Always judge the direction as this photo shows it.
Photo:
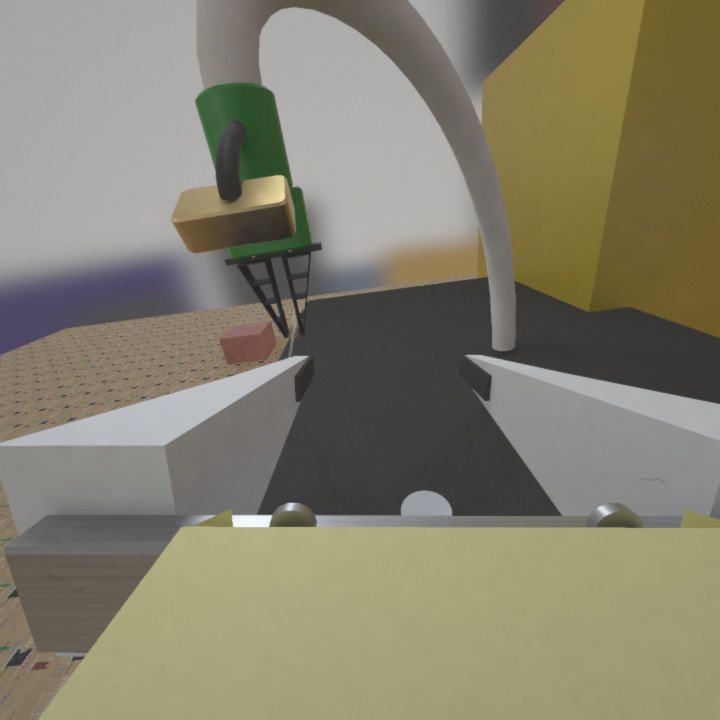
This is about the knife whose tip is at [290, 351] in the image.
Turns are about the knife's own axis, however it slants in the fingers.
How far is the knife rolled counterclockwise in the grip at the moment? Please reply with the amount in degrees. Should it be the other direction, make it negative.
-20

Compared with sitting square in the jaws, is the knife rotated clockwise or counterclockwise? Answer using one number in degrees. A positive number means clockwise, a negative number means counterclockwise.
20
